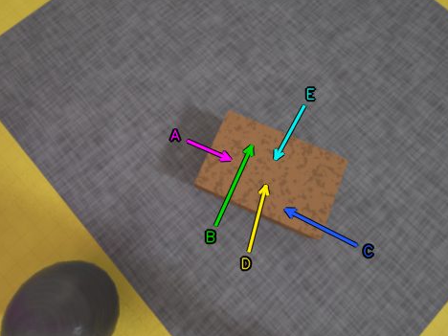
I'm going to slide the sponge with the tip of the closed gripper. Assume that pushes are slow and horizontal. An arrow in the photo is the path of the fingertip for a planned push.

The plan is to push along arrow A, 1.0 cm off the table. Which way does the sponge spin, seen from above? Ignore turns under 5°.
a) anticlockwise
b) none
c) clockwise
b
